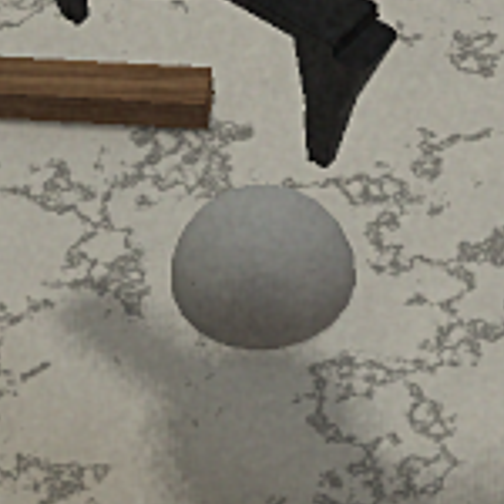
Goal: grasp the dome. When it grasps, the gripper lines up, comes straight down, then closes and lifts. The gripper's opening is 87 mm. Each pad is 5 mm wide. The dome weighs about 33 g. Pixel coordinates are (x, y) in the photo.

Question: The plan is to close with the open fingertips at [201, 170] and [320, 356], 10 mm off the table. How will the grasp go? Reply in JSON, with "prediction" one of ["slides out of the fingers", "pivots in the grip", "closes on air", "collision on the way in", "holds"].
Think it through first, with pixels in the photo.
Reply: Way in: clear.
The fingers overlap it by 20 mm from their tips.
Width at the pads: 55 mm
Once gripped, the pads press on it about 20° from head-on.
Weight: about 33 g
Center of mass: [261, 254], 2 mm horizontally from the middle of where it's gripped
The pads can hold that.
Answer: {"prediction": "holds"}
